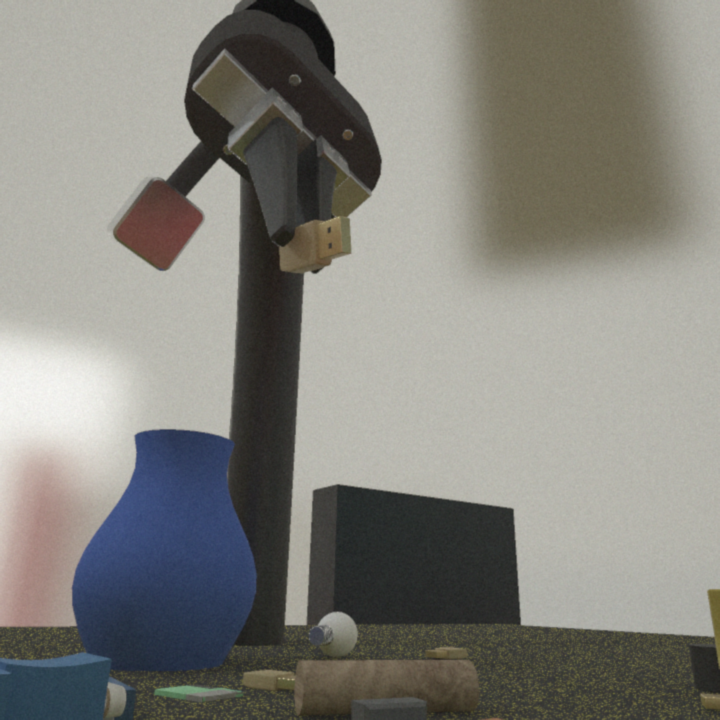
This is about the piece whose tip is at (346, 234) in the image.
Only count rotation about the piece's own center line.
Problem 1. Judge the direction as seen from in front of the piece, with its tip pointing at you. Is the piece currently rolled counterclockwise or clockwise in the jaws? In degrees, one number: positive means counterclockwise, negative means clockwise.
+29.7
